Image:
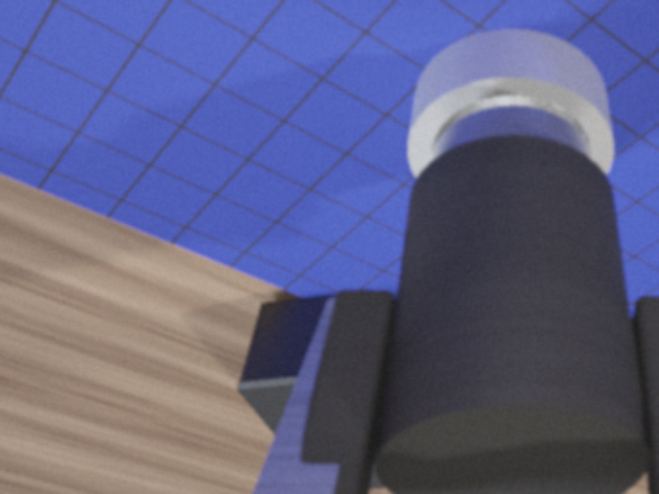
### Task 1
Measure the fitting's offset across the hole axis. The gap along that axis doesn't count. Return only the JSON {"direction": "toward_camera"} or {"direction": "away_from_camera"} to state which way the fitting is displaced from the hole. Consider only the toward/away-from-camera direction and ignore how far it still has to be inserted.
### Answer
{"direction": "toward_camera"}
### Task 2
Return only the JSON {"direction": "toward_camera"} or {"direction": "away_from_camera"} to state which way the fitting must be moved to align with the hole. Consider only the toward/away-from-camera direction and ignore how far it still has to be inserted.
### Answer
{"direction": "away_from_camera"}
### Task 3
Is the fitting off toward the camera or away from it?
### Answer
toward
